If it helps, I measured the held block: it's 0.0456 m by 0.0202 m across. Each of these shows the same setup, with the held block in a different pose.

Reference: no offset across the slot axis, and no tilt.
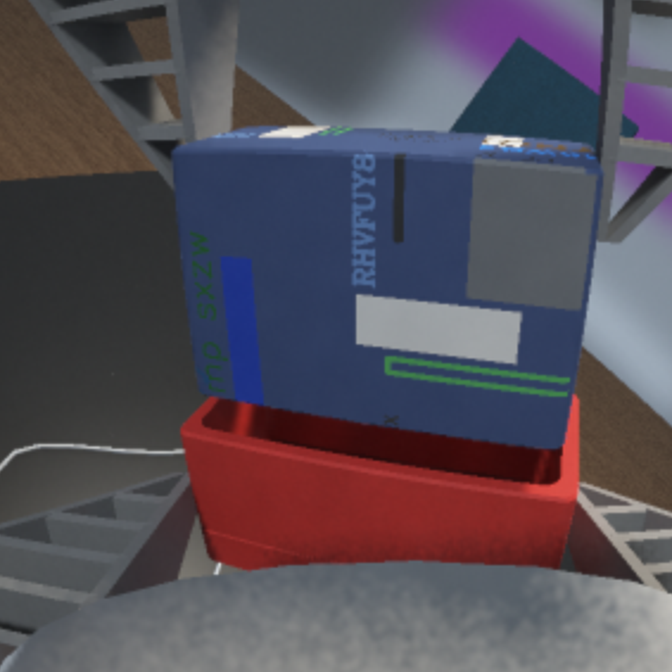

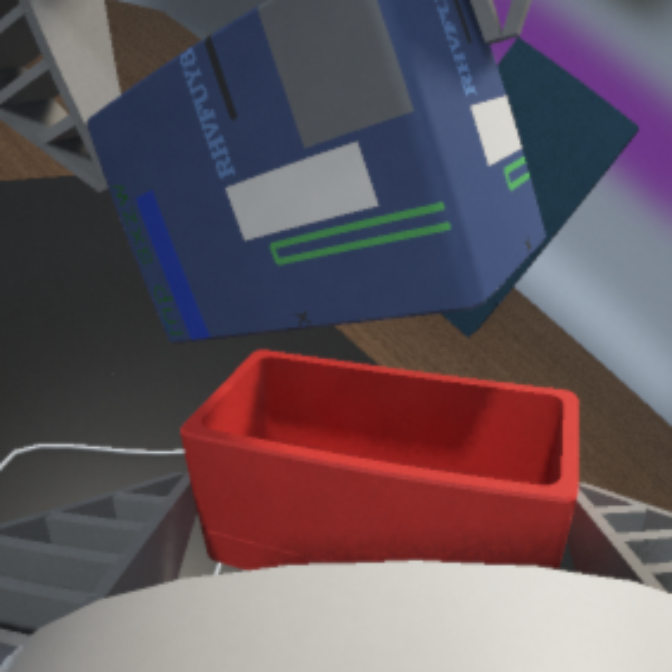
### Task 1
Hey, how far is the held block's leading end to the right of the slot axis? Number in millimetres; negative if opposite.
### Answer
-5.7

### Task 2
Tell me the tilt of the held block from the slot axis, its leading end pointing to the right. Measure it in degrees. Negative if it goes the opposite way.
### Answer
18
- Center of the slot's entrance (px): (387, 412)
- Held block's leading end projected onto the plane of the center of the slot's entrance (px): (343, 422)

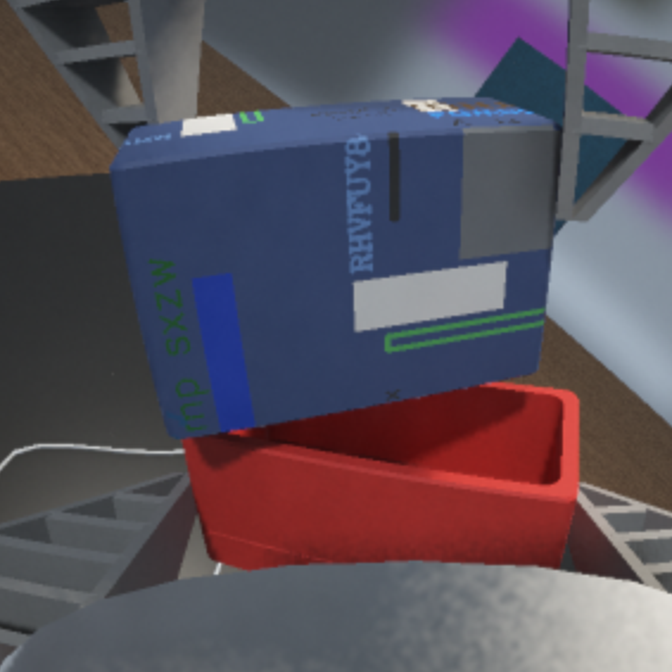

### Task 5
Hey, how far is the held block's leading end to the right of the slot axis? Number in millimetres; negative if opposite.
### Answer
-5.3

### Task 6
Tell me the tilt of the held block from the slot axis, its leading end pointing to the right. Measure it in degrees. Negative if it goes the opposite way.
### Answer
2
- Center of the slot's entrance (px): (387, 412)
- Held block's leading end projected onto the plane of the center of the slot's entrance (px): (347, 411)

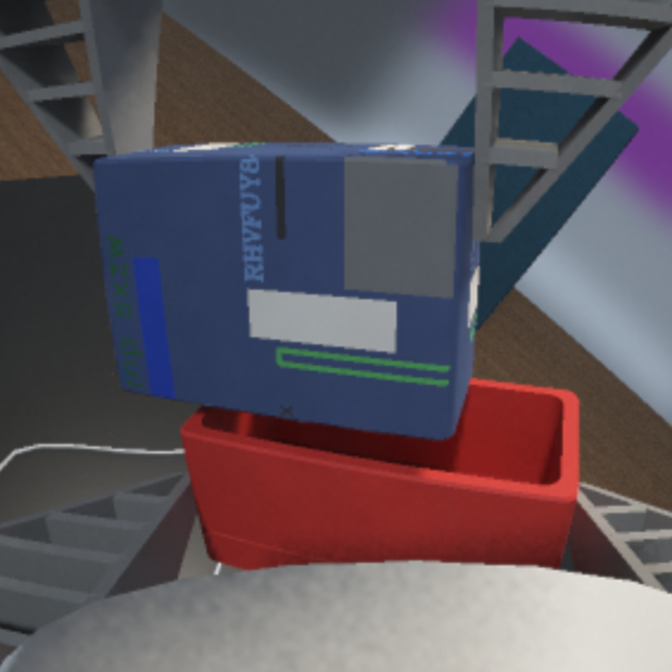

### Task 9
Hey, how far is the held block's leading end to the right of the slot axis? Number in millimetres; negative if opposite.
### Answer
-12.2

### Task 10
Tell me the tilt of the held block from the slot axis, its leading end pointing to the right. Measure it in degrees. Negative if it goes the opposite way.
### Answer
0
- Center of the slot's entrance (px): (387, 412)
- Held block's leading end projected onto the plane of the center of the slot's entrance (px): (296, 400)

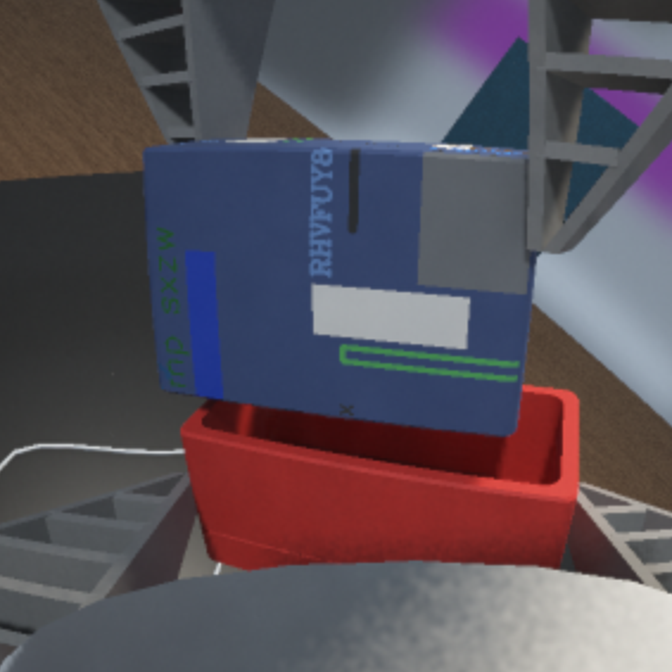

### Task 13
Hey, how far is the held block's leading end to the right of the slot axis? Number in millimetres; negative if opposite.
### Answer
-5.7

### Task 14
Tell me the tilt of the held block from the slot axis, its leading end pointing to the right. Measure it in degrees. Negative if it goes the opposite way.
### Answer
-1
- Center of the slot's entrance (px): (387, 412)
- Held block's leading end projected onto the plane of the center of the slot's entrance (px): (344, 404)
